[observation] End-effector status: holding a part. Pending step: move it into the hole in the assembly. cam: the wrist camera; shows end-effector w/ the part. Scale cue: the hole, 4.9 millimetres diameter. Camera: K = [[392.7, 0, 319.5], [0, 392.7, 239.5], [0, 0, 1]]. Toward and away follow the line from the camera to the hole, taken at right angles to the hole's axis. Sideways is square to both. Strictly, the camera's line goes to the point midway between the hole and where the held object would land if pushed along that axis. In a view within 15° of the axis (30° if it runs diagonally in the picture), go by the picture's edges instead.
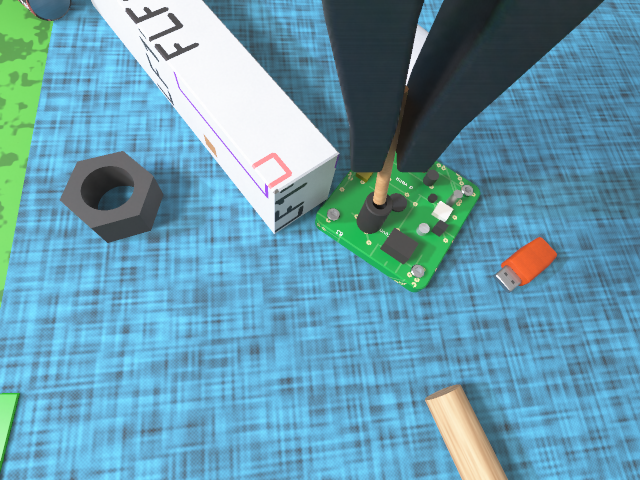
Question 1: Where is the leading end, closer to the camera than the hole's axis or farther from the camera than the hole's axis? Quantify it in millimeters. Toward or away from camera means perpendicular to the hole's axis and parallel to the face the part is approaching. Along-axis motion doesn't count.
0 mm
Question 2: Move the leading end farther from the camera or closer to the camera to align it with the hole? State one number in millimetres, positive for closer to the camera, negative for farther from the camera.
0
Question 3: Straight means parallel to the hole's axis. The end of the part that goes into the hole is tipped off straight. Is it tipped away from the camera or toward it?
toward
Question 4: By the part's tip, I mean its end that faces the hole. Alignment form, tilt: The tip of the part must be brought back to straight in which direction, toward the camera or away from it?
The tip must be brought back 10° away from the camera.
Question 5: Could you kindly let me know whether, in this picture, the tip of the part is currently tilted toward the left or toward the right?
The tip is tilted toward the right.
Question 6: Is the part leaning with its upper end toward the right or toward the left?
Its upper end is leaning toward the left.
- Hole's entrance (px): (379, 202)
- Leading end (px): (379, 200)
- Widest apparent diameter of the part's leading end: 13 px
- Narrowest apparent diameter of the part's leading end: 9 px
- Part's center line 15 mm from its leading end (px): (385, 166)
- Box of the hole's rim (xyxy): [372, 196, 387, 209]
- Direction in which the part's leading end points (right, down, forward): [0.00, 0.58, 0.81]
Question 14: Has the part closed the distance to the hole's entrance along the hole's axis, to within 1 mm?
Yes
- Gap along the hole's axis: 1 mm
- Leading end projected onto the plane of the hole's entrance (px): (378, 201)
